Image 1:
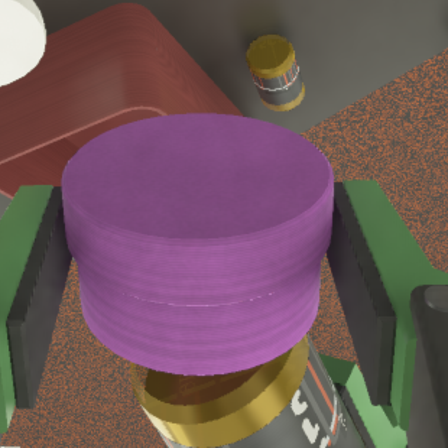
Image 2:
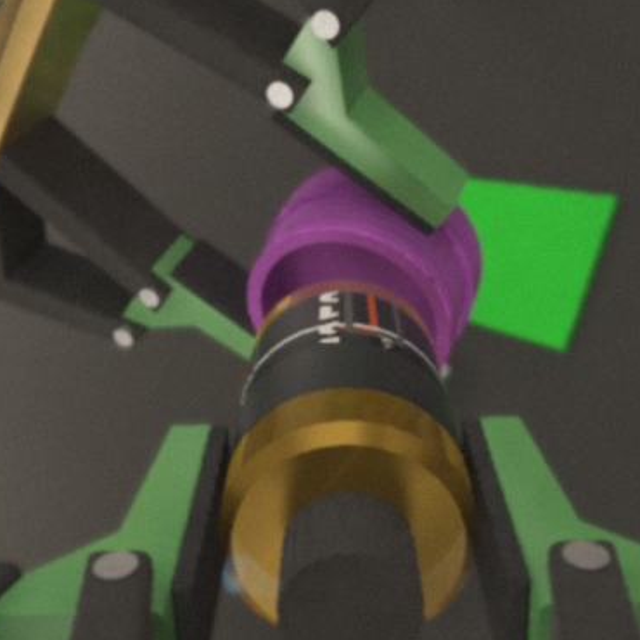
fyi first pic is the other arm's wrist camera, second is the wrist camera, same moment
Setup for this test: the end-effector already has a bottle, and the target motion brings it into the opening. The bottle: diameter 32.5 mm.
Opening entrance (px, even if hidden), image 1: (199, 290)
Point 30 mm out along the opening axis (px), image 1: (202, 426)
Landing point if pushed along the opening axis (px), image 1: (205, 281)
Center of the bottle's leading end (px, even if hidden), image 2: (342, 361)
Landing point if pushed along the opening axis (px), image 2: (360, 324)
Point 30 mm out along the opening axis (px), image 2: (293, 427)
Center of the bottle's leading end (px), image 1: (206, 334)

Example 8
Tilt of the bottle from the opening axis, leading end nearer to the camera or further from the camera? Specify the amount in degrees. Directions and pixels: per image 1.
6° nearer

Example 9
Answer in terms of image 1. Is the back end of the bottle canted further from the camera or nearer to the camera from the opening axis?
Further

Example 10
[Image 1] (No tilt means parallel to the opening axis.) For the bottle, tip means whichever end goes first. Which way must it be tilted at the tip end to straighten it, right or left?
right

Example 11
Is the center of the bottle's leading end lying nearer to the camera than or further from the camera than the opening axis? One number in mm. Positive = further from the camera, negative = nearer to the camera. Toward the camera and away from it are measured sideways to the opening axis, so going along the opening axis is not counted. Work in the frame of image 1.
+2.5
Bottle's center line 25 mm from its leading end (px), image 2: (344, 430)
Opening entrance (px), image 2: (346, 320)

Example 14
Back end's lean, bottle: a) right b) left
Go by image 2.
a

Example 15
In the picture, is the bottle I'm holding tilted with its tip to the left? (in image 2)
Yes
